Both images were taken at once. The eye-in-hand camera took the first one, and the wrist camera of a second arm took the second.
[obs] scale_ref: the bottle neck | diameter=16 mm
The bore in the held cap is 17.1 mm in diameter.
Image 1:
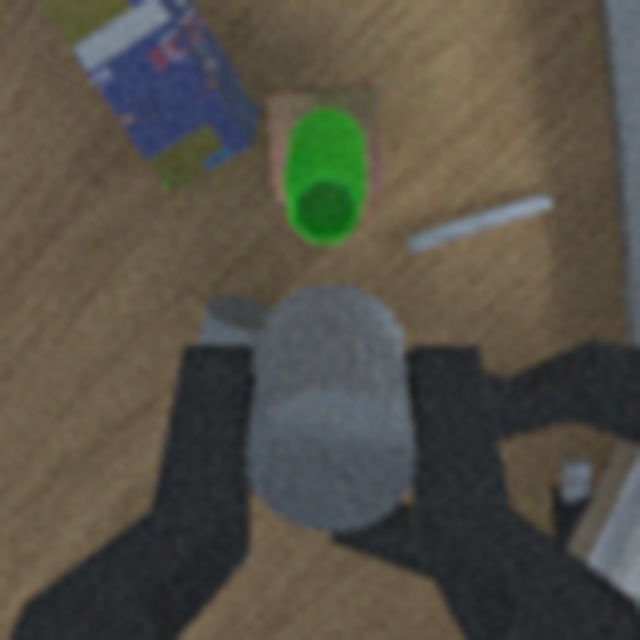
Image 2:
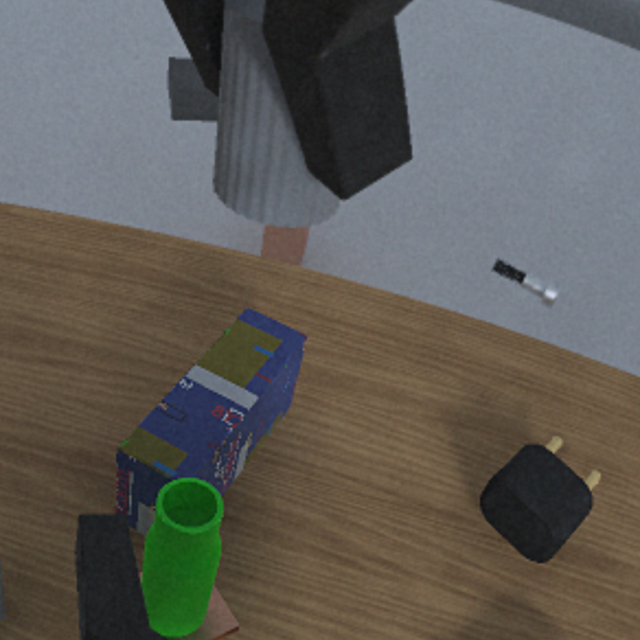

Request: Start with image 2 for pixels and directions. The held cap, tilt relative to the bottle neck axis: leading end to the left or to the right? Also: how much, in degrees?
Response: 0.0 deg
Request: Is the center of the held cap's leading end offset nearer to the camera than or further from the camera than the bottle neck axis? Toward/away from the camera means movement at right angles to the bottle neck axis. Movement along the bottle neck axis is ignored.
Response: further
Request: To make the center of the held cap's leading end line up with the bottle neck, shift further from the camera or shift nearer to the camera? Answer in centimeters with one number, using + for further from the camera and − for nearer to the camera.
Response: -0.32
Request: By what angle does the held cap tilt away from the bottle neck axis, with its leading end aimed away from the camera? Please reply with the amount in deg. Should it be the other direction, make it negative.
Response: 0.0
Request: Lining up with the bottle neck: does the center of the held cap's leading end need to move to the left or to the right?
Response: left
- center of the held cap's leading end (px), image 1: (331, 348)
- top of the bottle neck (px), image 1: (324, 210)
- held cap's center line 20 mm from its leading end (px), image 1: (331, 416)
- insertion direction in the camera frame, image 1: [-0.02, -0.41, 0.91]
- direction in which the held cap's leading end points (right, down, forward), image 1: [-0.02, -0.41, 0.91]
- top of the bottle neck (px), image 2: (190, 503)
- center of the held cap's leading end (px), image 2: (276, 191)
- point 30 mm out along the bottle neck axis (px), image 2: (202, 419)
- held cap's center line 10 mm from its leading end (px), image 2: (283, 137)
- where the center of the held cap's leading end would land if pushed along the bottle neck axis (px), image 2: (222, 498)
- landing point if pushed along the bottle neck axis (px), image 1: (332, 175)
